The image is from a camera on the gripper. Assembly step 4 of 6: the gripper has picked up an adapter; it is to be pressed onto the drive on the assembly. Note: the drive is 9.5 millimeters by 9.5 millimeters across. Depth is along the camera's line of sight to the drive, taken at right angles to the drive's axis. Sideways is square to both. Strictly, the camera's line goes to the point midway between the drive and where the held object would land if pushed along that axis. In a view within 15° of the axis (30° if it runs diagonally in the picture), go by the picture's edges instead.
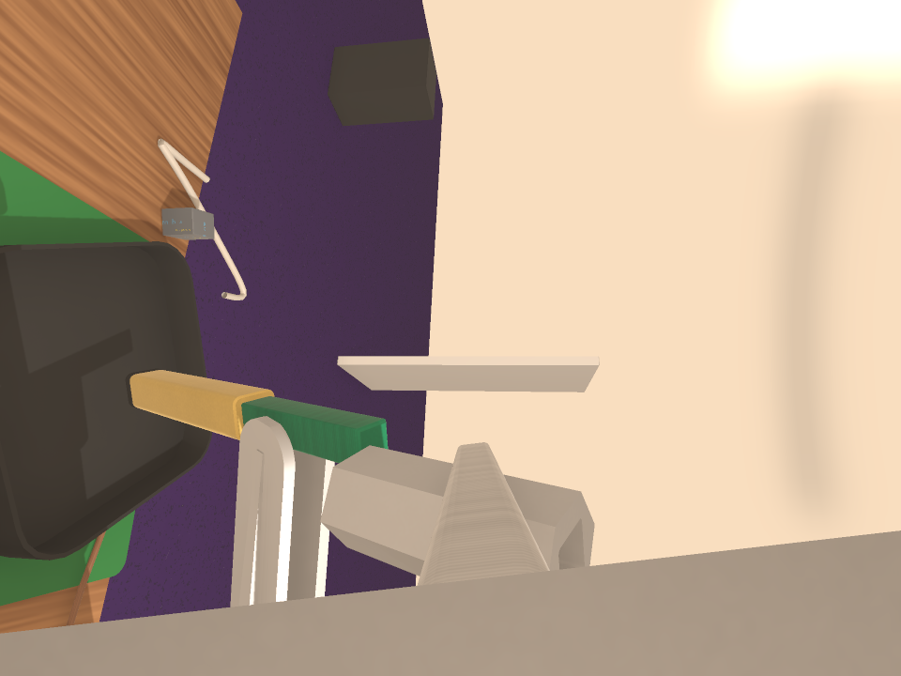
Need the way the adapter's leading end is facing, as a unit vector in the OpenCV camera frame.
[-0.82, -0.03, 0.58]
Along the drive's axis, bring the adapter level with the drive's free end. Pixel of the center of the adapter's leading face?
(353, 493)
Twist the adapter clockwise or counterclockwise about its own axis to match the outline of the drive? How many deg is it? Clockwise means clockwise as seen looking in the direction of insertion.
clockwise, 6°
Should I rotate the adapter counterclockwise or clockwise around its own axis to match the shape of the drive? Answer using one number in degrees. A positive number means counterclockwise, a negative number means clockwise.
-6
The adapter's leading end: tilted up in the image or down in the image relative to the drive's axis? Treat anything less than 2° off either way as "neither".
neither
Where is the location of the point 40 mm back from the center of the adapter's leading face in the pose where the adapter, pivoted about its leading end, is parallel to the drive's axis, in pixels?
(518, 551)
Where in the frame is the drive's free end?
(374, 444)
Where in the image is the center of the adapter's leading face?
(357, 494)
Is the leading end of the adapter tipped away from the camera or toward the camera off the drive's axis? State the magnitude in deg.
toward, 2°
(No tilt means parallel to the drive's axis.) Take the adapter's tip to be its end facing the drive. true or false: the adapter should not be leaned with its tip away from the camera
false
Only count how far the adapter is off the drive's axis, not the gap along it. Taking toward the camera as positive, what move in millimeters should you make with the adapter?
-1.6 mm
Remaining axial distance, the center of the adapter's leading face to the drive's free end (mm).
1.4 mm
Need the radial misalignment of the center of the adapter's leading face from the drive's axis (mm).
11.5 mm
